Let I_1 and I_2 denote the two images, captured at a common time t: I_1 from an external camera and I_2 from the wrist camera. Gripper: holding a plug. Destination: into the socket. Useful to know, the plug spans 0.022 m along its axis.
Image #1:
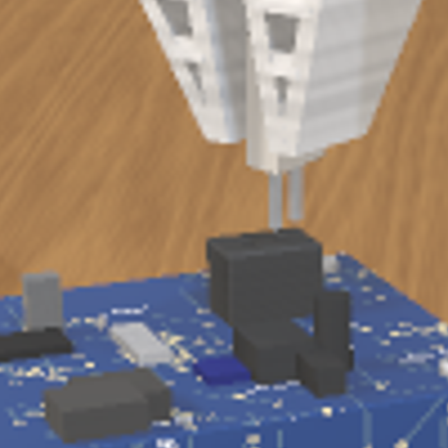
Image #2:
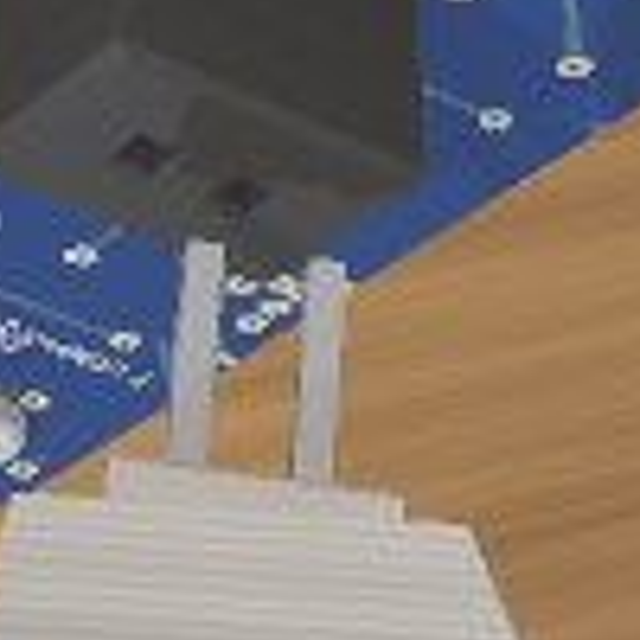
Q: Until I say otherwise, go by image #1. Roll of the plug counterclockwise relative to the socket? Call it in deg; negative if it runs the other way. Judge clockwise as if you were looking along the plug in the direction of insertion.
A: 29
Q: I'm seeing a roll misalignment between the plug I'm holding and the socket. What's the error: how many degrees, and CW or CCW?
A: 29° CCW
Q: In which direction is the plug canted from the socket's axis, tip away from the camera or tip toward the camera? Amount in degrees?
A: Away, 8°
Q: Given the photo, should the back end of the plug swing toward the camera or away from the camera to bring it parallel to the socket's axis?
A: Away
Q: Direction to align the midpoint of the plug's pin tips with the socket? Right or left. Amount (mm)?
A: Left, 2.4 mm
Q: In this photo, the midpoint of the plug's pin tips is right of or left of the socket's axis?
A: Right
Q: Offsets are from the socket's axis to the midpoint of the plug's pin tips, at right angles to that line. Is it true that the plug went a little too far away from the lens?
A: Yes
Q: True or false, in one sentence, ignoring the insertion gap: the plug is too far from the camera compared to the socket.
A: True, it is too far from the camera.
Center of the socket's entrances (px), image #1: [264, 240]
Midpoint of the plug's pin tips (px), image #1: [285, 223]
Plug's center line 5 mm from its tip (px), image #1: [285, 180]
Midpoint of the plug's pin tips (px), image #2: [265, 258]
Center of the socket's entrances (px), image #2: [196, 179]
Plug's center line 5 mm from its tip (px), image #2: [250, 422]
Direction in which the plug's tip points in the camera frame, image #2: [0.09, -0.86, 0.50]
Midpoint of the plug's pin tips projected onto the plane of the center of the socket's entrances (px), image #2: [264, 209]
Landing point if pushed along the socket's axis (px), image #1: [285, 237]
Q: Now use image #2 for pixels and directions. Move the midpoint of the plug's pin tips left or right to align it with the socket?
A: Left
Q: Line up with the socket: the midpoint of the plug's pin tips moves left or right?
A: Left
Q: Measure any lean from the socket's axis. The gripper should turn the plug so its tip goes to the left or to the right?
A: So the tip goes to the left.
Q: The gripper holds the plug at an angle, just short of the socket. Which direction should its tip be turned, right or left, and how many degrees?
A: Left, 5 degrees
